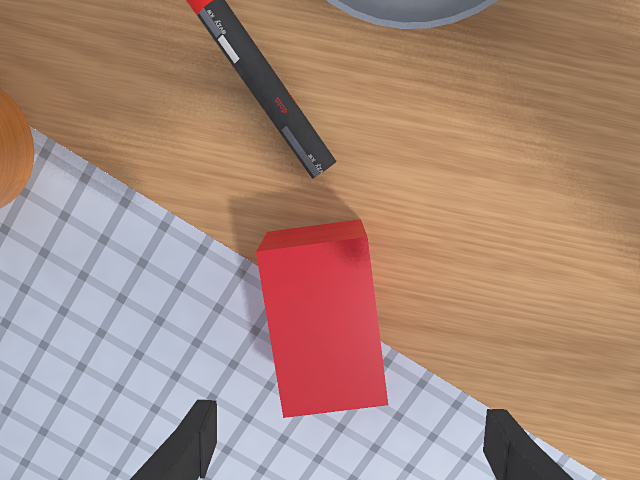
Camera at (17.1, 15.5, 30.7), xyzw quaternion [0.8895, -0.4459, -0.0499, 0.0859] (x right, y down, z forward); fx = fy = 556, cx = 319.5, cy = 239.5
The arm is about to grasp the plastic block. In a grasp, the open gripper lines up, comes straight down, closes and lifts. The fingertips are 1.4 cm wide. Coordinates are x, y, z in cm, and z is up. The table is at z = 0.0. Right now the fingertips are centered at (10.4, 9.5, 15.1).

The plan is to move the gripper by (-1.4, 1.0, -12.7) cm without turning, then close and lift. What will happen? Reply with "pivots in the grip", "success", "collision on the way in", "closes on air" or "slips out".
success

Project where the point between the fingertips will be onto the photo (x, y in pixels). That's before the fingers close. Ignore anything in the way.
(309, 310)

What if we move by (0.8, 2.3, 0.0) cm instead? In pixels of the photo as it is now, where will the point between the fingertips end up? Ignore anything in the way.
(306, 363)
